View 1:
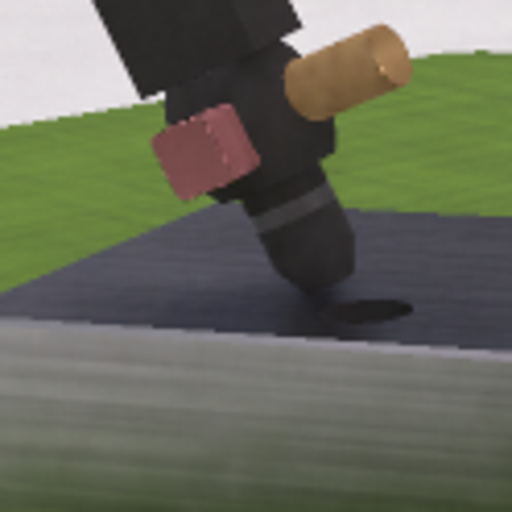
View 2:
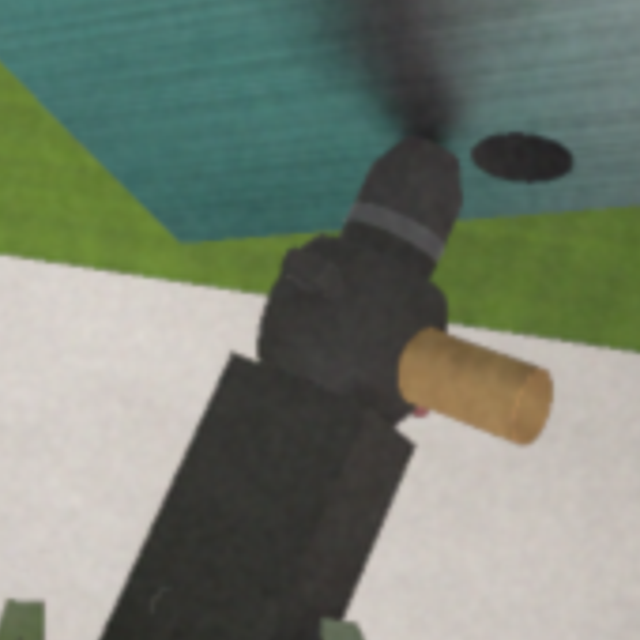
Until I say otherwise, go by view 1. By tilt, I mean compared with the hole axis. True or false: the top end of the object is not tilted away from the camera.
False
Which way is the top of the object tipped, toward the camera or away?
away
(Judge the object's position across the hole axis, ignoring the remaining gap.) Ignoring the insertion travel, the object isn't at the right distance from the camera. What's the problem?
It's too far from the camera.
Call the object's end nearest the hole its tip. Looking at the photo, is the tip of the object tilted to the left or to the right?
To the right.
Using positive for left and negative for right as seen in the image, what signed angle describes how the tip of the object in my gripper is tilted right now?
-21°
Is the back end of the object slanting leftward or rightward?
It slants leftward.
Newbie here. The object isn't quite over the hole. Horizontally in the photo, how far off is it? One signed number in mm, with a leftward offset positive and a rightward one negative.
+2.9 mm
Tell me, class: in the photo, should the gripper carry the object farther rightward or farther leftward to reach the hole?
It should carry it farther rightward.
